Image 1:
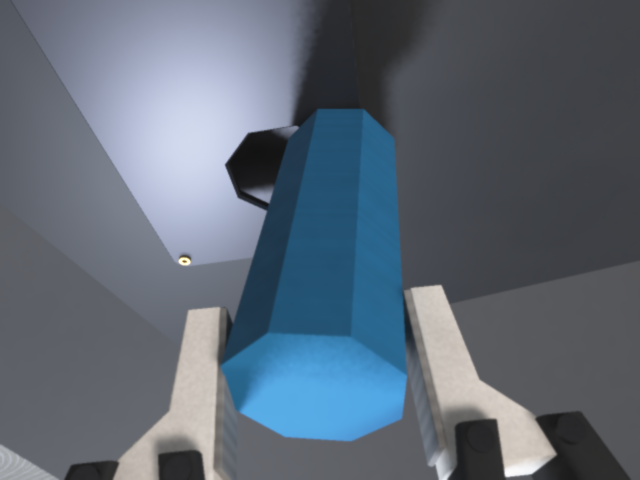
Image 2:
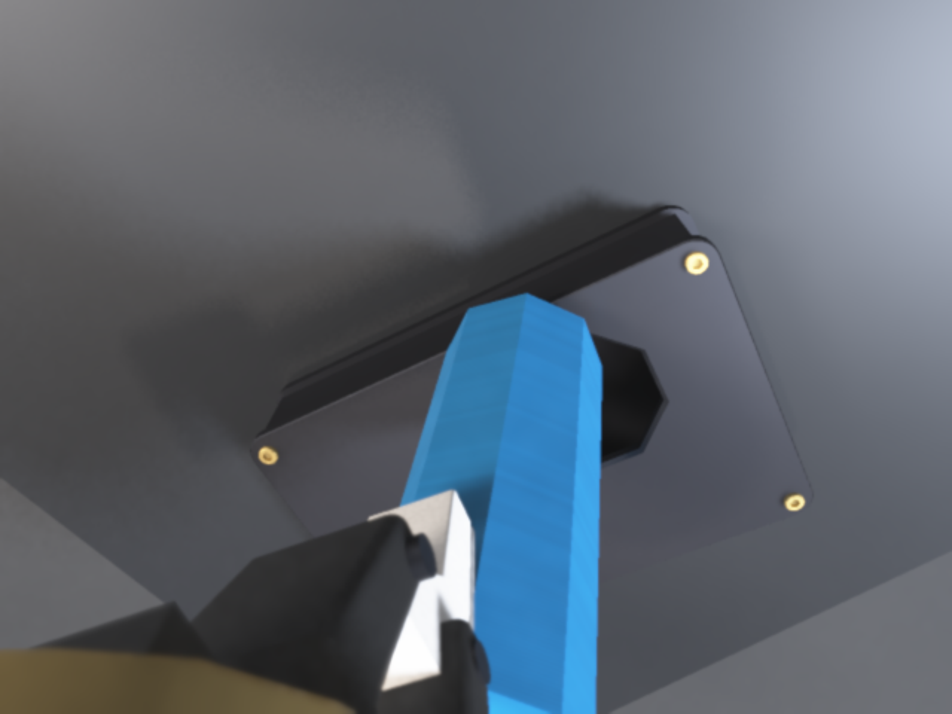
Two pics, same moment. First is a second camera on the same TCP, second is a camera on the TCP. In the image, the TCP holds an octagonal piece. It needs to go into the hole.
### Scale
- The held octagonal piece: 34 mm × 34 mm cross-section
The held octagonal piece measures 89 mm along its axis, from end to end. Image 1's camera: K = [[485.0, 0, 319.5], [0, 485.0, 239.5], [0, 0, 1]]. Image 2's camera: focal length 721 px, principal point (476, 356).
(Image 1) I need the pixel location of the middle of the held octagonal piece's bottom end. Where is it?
(341, 157)

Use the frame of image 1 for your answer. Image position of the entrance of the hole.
(285, 173)

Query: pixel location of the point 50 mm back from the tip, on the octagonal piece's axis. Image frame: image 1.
(329, 256)

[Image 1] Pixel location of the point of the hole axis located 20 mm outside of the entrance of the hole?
(284, 214)

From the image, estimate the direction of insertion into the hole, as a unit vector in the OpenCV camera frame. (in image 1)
[-0.04, -0.75, 0.66]

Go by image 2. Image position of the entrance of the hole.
(583, 406)

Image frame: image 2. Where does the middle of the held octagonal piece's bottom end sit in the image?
(523, 359)

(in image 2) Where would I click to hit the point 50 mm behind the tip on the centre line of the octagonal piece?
(496, 525)

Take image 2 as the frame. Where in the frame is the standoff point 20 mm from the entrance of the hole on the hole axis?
(592, 452)

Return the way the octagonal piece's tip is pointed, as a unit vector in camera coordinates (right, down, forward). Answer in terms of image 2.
[0.15, -0.60, 0.78]

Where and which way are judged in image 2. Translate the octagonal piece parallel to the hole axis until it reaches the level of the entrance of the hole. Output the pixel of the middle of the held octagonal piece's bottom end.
(522, 351)

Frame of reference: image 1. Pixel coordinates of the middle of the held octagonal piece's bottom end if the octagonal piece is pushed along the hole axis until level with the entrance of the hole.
(340, 149)

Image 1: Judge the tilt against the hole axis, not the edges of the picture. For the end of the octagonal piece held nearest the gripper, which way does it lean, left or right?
left

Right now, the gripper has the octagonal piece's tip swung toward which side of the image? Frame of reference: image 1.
Right

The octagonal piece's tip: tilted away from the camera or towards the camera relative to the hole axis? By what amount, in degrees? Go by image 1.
away, 10°

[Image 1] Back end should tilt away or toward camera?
away

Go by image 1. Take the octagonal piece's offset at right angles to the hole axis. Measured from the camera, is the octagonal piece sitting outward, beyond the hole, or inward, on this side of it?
Inward

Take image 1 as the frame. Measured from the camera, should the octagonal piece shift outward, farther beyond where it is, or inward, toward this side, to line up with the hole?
Outward

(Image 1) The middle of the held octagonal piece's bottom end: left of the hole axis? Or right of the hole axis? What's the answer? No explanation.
right

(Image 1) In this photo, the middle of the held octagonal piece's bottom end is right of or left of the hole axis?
right

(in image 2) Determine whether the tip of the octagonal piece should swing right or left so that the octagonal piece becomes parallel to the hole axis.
left

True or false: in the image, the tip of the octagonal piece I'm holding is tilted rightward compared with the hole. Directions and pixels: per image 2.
True

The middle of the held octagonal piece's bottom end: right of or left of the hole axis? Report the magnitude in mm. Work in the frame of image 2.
left, 13.1 mm
